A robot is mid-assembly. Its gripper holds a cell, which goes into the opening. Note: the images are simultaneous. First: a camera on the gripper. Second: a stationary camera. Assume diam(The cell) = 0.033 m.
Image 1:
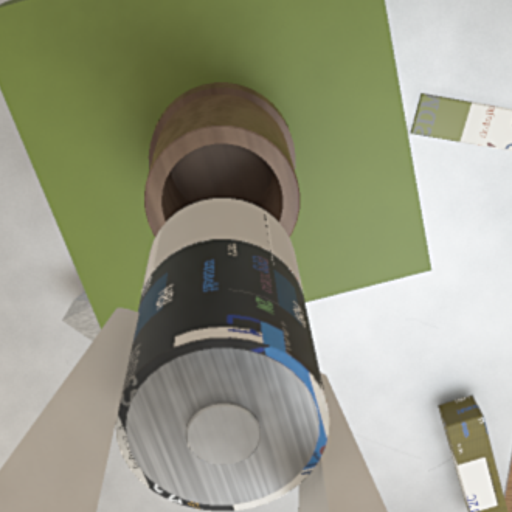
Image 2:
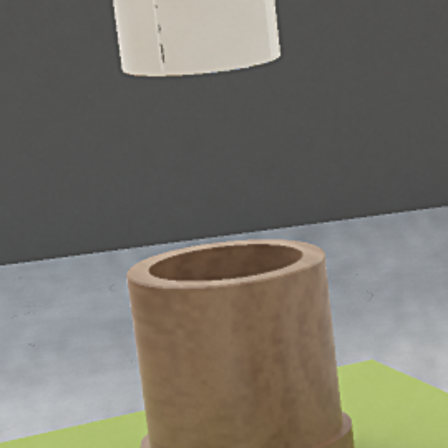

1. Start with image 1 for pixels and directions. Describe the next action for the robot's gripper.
It's lined up and straight, so guide it straight in.
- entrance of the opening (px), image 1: (222, 203)
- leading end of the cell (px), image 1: (222, 267)
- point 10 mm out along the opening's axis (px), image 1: (222, 216)
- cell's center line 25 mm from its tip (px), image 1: (223, 320)
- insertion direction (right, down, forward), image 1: [-0.05, -0.46, 0.89]
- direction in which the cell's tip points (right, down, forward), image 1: [-0.05, -0.46, 0.89]
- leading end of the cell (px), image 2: (201, 63)
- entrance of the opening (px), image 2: (225, 262)
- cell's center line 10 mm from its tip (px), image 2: (196, 15)
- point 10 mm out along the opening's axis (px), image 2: (220, 216)
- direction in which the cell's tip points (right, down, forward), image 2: [0.08, 0.94, 0.33]
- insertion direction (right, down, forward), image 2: [0.08, 0.94, 0.33]
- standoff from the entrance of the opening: 43 mm
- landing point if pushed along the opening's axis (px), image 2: (225, 262)
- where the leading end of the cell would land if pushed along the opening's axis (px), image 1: (222, 203)
